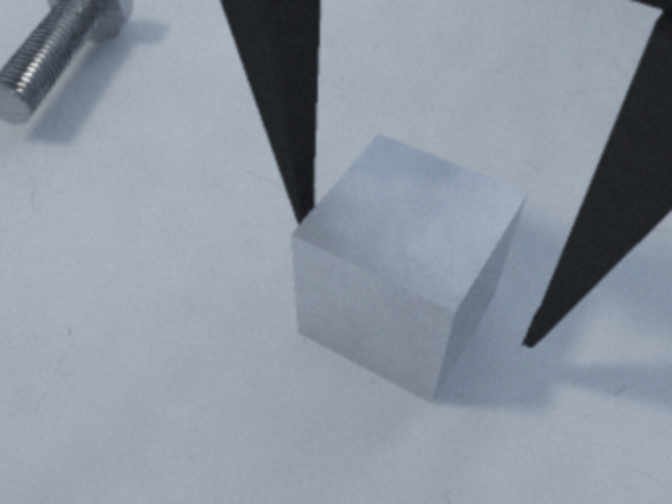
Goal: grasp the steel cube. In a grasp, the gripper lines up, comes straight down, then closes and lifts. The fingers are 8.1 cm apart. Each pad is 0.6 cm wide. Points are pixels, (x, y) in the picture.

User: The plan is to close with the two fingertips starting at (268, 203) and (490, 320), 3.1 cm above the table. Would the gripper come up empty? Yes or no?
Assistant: No
